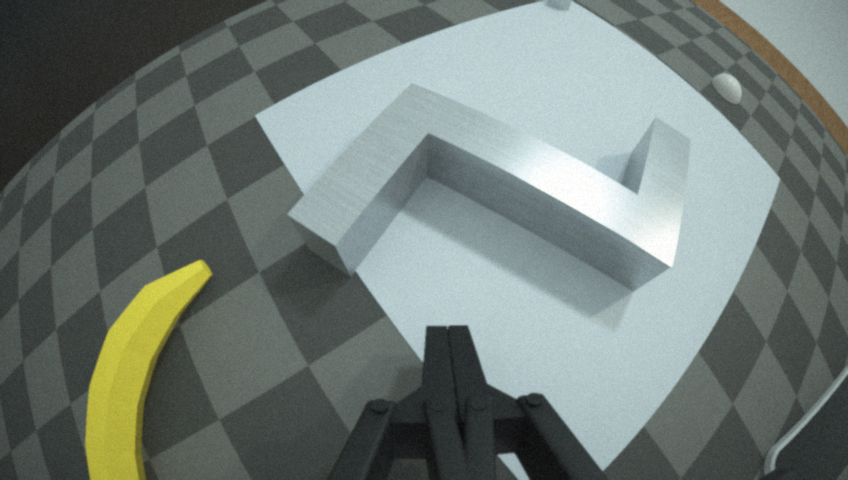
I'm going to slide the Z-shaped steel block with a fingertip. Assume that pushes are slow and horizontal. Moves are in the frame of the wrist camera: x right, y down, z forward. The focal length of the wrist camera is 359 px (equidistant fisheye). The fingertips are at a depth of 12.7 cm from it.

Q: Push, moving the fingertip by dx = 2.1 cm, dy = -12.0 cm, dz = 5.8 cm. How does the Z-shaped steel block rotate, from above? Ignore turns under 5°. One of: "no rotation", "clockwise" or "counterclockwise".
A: clockwise
